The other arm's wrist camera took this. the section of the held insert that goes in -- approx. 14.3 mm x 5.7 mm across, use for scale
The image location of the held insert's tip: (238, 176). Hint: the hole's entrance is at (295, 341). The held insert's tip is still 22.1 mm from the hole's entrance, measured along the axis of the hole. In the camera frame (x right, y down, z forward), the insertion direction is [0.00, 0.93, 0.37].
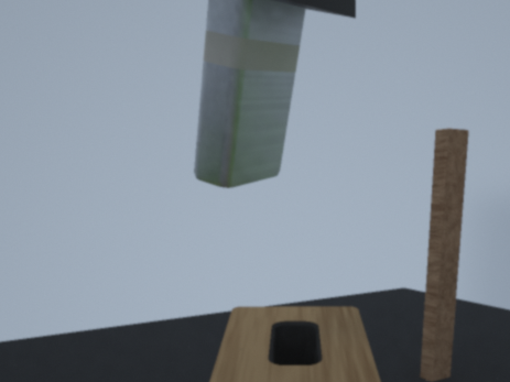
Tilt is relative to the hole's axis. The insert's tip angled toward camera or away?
away

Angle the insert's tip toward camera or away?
toward

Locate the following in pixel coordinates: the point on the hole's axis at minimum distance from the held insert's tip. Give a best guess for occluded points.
(295, 180)

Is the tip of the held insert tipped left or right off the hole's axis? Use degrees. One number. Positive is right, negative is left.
-10

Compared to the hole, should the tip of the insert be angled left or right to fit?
Right.

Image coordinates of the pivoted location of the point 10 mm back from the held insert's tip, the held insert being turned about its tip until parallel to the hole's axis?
(235, 95)

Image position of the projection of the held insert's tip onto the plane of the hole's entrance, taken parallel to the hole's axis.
(244, 328)

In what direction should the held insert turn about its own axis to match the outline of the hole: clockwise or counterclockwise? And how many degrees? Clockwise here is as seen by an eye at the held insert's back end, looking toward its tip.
28 degrees counterclockwise

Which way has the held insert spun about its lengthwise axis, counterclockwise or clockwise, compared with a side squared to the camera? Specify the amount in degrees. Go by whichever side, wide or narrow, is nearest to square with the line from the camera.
32 degrees clockwise

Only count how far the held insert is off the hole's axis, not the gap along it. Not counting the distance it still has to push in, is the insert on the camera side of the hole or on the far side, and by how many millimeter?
On the far side, 5 mm.

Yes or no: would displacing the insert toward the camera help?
Yes

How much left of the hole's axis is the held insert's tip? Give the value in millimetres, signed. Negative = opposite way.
7

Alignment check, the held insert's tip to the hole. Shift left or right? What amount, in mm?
7 mm right

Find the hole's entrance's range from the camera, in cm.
7.8 cm
